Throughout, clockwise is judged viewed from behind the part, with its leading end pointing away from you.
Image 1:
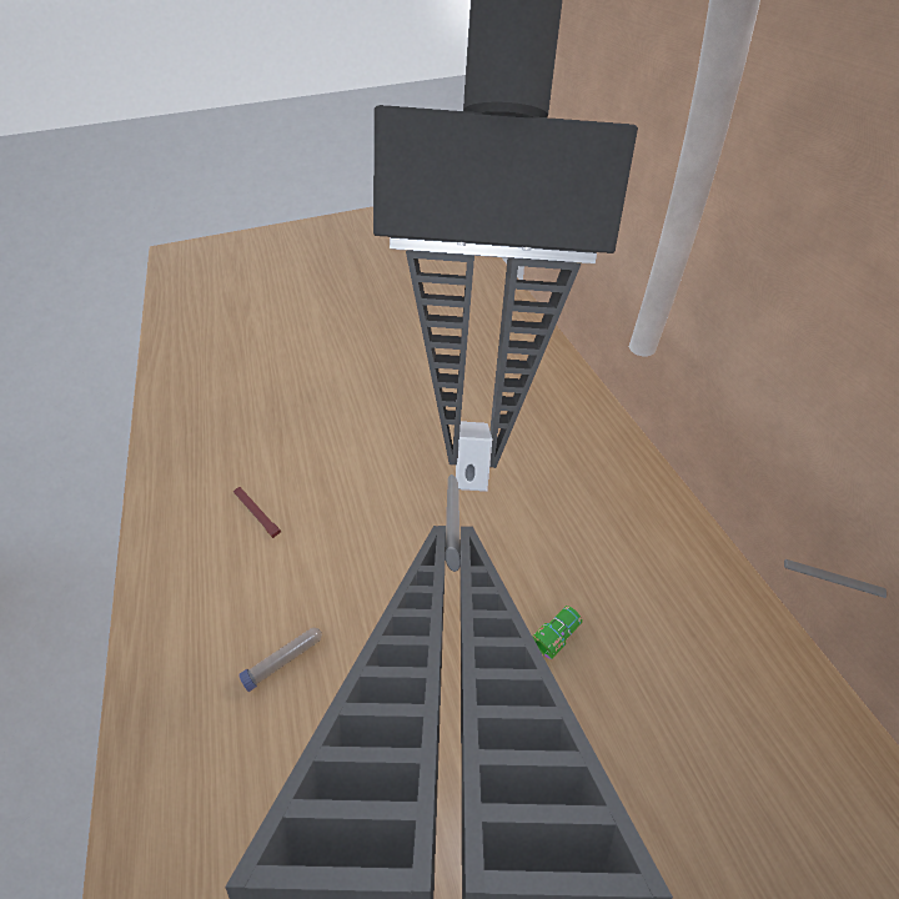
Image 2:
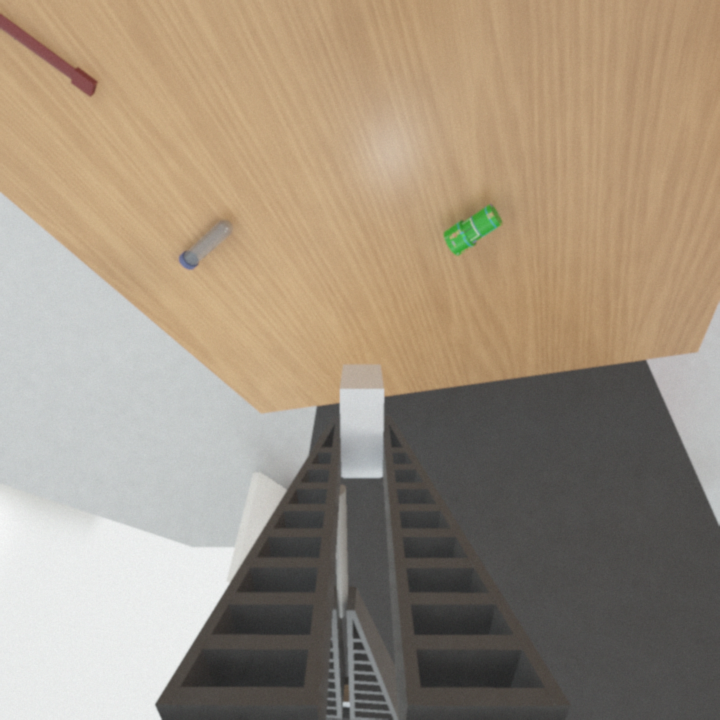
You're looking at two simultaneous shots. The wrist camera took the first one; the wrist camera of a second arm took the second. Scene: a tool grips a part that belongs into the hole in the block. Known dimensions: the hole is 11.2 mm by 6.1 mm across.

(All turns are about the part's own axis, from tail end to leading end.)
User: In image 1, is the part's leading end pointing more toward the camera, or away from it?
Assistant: away
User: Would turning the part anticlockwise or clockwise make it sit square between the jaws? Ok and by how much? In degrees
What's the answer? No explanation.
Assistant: clockwise, 12.1 deg
